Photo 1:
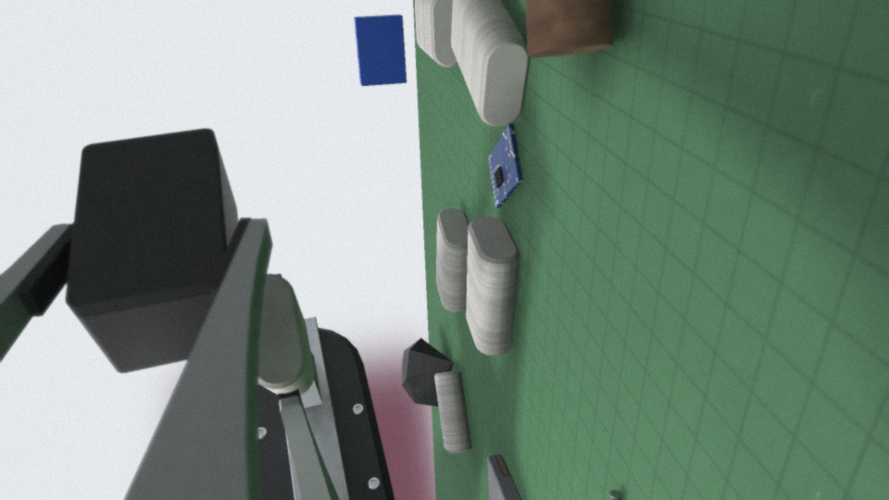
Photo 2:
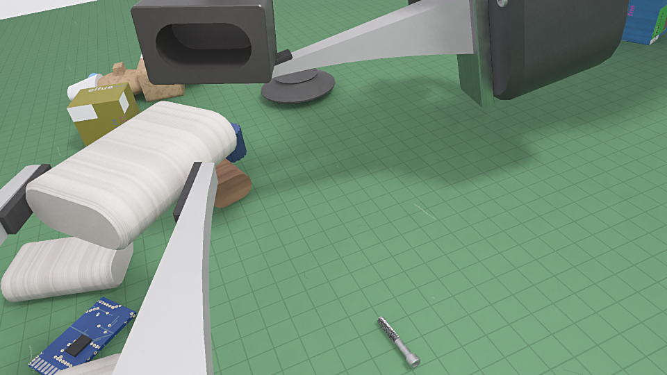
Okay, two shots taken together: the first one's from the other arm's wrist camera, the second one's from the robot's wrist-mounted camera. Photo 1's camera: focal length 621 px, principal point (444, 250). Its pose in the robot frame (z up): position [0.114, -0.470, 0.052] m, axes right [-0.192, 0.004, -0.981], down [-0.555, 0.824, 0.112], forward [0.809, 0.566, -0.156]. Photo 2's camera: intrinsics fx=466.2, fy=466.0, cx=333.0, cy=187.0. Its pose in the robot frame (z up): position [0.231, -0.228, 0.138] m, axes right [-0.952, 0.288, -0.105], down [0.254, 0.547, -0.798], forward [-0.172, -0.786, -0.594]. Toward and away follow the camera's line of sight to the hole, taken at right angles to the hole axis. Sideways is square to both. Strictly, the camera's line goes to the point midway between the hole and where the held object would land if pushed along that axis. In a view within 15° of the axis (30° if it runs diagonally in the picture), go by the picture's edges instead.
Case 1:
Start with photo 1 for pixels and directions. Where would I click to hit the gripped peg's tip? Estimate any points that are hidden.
(271, 329)
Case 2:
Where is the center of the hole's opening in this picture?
(182, 279)
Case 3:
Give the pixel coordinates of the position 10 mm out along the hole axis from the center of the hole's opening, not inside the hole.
(194, 305)
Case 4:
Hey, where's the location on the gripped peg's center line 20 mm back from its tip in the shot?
(279, 340)
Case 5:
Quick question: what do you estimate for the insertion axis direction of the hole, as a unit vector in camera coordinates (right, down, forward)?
[0.05, -0.63, -0.77]
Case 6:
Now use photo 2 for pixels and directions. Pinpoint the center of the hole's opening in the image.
(203, 47)
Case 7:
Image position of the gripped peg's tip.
(195, 126)
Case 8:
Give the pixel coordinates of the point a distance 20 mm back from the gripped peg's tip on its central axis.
(151, 159)
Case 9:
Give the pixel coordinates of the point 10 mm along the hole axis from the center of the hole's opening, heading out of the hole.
(197, 58)
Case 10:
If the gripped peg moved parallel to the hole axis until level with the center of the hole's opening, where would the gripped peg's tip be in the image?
(212, 89)
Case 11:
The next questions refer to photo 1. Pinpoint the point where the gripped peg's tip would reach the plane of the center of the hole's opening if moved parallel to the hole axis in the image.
(252, 268)
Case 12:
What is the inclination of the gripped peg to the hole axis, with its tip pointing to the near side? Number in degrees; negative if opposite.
23
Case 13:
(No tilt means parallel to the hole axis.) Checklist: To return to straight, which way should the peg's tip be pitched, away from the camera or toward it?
The tip should be pitched 23° away from the camera.
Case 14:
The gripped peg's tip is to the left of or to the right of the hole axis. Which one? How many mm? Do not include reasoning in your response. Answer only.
14.7 mm right
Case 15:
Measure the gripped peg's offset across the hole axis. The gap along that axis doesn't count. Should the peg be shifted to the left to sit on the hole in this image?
Yes
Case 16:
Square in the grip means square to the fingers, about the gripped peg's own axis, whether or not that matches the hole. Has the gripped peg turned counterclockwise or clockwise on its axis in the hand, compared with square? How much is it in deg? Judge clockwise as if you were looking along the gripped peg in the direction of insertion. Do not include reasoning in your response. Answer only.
0°
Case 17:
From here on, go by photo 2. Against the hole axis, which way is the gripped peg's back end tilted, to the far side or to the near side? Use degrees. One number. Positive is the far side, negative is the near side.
14
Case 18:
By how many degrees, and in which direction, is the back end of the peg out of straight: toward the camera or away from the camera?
14°, away from the camera
